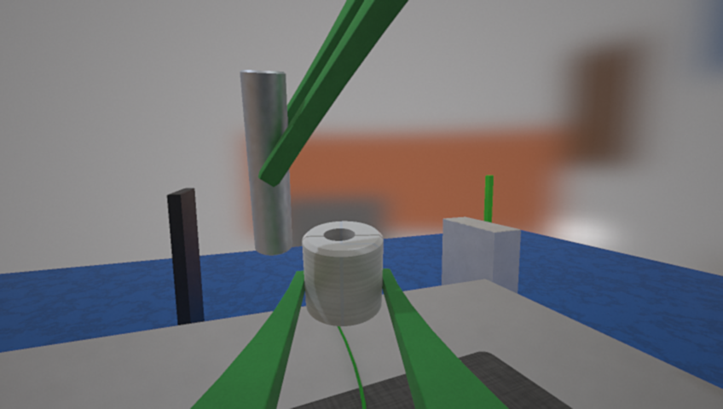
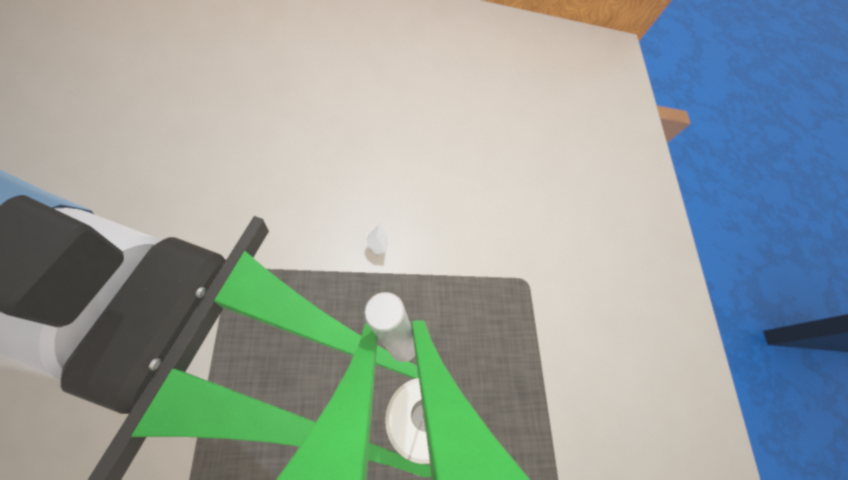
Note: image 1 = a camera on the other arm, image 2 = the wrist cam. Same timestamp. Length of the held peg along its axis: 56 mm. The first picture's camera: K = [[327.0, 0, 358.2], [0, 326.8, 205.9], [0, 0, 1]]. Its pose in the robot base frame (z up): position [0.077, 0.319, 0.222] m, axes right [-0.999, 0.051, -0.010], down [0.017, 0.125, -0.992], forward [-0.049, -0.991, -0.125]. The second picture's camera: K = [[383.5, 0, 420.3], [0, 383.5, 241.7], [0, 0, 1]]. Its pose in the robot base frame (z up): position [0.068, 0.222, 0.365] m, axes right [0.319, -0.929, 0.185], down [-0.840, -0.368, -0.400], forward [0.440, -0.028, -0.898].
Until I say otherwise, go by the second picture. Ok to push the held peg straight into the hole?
No. Swing the held peg's rear end 4° right, pivoting on its tip. Shift the held peg 9.7 mm right and 26.9 mm down in the image. Then slide it straight in.
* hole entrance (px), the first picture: (339, 234)
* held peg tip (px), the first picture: (273, 247)
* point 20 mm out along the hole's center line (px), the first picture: (338, 186)
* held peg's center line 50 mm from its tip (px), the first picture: (264, 94)
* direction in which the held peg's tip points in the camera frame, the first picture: [-0.04, 0.93, 0.37]
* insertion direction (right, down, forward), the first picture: [0.00, 0.95, 0.32]
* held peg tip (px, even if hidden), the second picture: (403, 347)
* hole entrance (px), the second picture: (425, 415)
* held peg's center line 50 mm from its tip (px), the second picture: (386, 316)
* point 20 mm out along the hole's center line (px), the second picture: (426, 411)
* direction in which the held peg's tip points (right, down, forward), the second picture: [0.07, 0.45, 0.89]
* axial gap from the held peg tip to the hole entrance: 3.5 mm
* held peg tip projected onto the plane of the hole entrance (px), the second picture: (403, 349)
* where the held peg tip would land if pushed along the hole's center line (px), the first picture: (274, 256)
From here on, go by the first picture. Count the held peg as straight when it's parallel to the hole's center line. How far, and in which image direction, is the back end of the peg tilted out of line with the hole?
2° to the right
